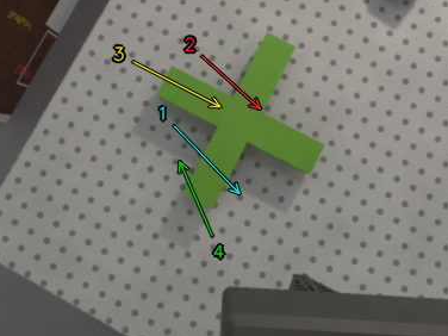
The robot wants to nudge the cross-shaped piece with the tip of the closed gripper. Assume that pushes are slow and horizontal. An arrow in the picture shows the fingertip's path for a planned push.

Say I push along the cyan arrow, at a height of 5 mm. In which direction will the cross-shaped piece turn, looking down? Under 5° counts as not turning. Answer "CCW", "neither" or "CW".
CCW
